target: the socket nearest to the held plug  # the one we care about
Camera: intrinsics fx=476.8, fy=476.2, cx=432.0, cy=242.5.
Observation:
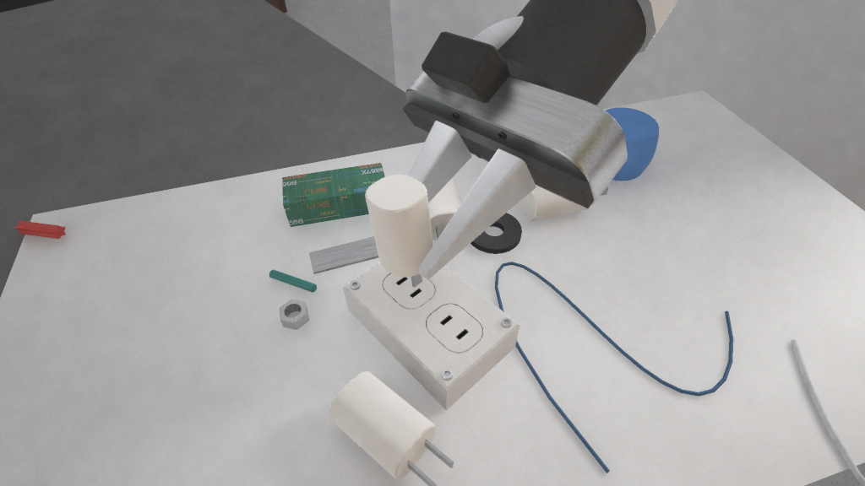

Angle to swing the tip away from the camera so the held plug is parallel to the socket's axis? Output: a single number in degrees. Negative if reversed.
5

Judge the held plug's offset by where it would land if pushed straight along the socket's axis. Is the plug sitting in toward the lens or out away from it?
in

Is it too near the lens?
Yes

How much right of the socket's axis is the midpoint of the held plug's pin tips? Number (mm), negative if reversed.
1.3

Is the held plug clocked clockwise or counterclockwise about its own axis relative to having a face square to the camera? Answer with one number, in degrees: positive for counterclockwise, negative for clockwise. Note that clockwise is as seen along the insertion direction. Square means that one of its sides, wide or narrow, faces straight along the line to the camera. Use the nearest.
34

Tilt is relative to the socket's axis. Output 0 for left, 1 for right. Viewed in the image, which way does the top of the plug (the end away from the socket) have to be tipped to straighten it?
1
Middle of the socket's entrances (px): [408, 286]
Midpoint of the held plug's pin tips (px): [410, 278]
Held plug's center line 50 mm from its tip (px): [399, 212]
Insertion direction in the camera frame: [0.01, 0.68, 0.73]
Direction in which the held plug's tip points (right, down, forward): [0.08, 0.73, 0.67]
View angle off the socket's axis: 38°
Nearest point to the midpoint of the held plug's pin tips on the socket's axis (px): [408, 277]
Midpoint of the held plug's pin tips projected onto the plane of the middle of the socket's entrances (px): [411, 288]
